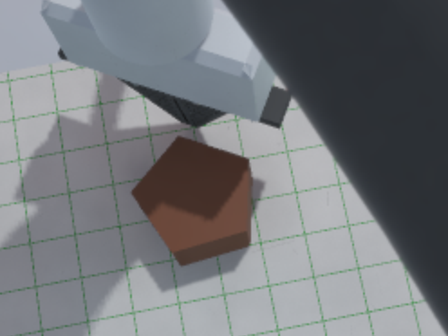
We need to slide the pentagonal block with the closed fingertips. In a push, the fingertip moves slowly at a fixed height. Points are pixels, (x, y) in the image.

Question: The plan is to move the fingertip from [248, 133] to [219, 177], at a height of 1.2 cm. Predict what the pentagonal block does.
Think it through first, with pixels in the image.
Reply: In the image, it goes mostly down.
The center of mass is at [199, 202].
The push's line passes through the center of mass.
Pushing down, through the center of mass, slides it with almost no turn.
Answer: It slides along with almost no turn.
